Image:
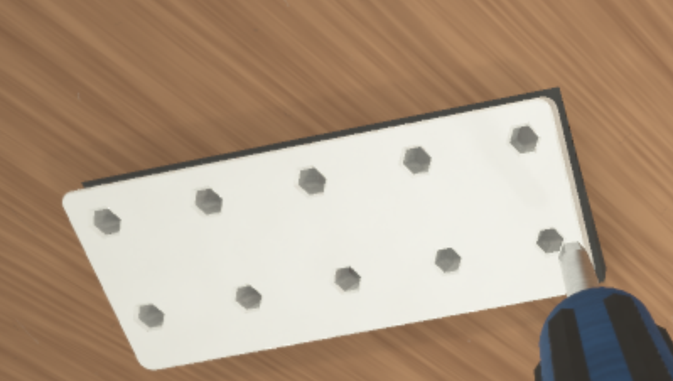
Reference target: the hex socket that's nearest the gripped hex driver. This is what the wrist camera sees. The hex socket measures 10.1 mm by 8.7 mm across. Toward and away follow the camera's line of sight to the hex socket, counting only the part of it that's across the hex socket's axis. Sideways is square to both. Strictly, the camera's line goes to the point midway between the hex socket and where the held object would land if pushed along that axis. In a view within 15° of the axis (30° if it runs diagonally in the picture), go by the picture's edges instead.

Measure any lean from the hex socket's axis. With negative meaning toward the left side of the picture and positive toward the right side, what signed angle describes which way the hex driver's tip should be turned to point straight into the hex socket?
+12°
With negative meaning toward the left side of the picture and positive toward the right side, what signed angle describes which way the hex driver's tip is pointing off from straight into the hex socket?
-12°
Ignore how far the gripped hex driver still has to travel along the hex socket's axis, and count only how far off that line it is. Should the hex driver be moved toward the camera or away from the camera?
away from the camera
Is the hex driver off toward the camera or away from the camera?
toward the camera
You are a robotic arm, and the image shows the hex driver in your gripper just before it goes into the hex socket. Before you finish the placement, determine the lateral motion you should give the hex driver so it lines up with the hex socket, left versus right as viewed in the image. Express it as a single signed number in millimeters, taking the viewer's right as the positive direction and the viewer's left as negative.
-9 mm
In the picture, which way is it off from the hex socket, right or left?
right
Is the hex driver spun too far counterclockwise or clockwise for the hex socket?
Clockwise
